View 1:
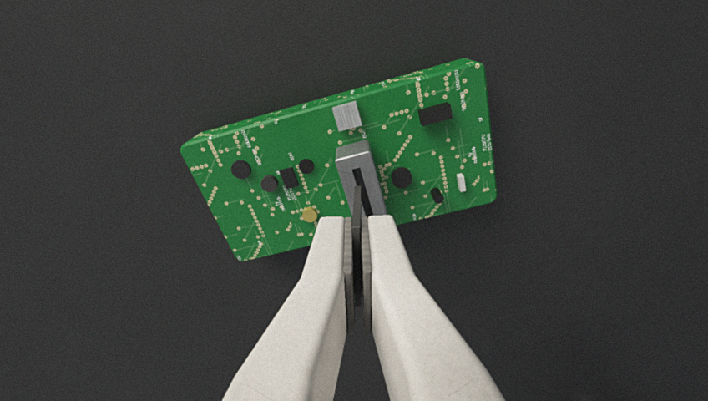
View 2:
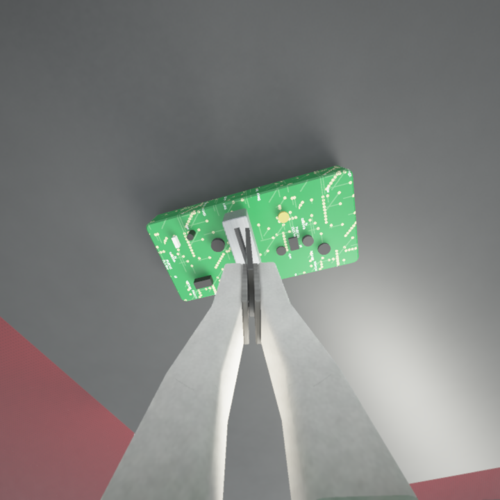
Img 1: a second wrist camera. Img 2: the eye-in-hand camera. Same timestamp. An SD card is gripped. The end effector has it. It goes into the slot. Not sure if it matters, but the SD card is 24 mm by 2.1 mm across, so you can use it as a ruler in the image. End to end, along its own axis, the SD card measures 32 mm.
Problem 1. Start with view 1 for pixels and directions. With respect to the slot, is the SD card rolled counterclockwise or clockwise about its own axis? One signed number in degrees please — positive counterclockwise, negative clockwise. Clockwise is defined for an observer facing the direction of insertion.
-14

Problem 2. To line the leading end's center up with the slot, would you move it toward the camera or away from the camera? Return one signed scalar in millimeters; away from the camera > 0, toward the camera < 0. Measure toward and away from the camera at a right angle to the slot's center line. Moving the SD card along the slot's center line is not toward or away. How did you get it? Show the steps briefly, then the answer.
View 1: leading end at x=358, y=218, slot at x=364, y=199
View 2: leading end at x=248, y=249, slot at x=243, y=249
Let g be the gap along the axis, d the offset away from view 1's camera, and s the offset to the right in view 1
s ≈ -2.6 mm
In view 1 it looks 6.5 mm out along the axis: 0.45 g + 0.89 d + 0.02 s = 6.5
In view 2 it looks 0.1 mm out along the axis: 0.44 g - 0.89 d + 0.09 s = 0.1
Solving: g = 7.7 mm, d = 3.4 mm
So: -3.4

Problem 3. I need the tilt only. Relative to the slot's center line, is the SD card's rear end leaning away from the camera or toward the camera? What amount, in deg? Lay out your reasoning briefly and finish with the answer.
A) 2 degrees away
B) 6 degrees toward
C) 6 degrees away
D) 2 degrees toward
If it were straight, the SD card would be seen about 30° from end-on
It's seen about 24° from end-on
Its rear end leans 30 - 24 = 6° toward the camera, so its leading end points away from the camera
So: B
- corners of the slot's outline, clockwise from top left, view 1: x=351, y=169, x=360, y=167, x=376, y=226, x=369, y=228
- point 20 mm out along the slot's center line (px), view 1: x=367, y=228
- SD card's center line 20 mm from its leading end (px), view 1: x=357, y=246
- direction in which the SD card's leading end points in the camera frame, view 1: [0.02, -0.35, 0.94]
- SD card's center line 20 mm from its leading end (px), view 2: x=249, y=274
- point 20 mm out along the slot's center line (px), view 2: x=242, y=268
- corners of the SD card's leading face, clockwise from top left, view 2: x=245, y=227, x=249, y=227, x=250, y=269, x=246, y=269
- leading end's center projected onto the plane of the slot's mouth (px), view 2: x=247, y=242
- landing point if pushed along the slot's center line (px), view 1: x=358, y=208

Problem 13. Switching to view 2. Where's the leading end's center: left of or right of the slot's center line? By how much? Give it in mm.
2.4 mm right
